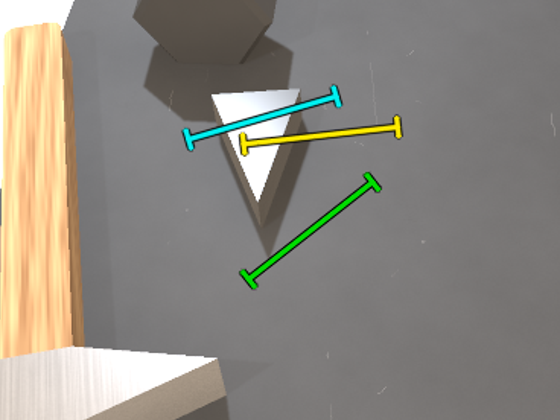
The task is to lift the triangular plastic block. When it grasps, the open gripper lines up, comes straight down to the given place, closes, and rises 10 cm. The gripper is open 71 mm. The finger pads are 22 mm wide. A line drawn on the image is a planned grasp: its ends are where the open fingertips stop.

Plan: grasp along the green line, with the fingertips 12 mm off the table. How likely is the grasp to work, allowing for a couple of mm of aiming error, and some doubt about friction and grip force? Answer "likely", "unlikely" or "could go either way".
unlikely
